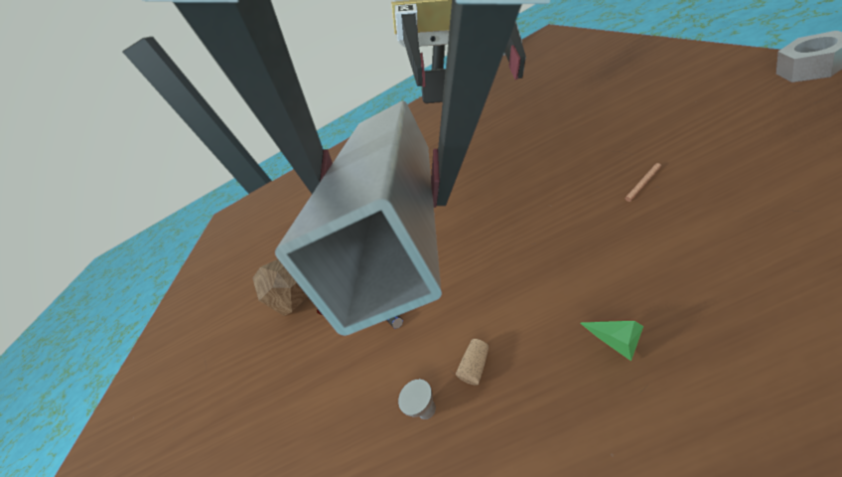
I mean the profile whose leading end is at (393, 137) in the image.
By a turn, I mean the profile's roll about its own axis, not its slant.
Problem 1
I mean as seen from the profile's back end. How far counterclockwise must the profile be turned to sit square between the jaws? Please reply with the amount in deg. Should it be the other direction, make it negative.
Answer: -27
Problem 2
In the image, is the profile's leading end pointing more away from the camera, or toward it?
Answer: Away
